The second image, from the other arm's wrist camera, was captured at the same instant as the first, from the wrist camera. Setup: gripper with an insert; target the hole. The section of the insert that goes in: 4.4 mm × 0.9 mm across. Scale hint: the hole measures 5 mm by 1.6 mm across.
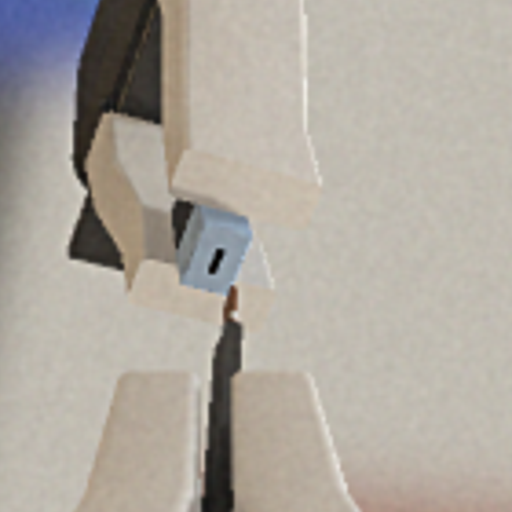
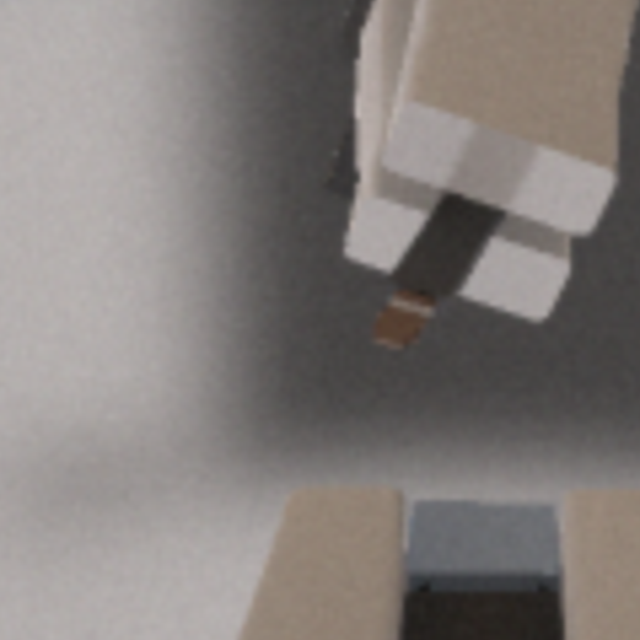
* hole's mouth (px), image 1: [216, 261]
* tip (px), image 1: [231, 290]
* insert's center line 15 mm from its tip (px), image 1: [224, 389]
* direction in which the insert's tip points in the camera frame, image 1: [0.07, -0.62, 0.78]
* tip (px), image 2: [388, 343]
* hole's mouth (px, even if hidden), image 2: [483, 538]
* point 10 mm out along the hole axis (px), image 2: [484, 459]
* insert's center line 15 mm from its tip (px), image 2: [442, 255]
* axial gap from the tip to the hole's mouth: 22 mm
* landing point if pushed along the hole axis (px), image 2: [370, 502]
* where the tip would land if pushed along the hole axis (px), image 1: [214, 206]

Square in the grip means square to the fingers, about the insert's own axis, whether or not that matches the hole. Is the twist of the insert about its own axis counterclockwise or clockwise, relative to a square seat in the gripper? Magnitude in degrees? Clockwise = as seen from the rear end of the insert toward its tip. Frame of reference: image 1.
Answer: Can't tell exactly from this view: somewhere between 36° clockwise and 8° clockwise. A closer look or another angle would help.

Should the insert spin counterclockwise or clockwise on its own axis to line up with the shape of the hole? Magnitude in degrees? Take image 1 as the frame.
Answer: Hard to tell from this view: somewhere between 16° clockwise and 13° counterclockwise. A closer look or another angle would help.

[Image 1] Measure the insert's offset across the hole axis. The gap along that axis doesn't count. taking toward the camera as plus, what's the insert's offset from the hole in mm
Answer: +10 mm

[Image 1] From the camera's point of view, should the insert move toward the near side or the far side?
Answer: Toward the far side.

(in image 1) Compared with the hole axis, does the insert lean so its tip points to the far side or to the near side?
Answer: near side
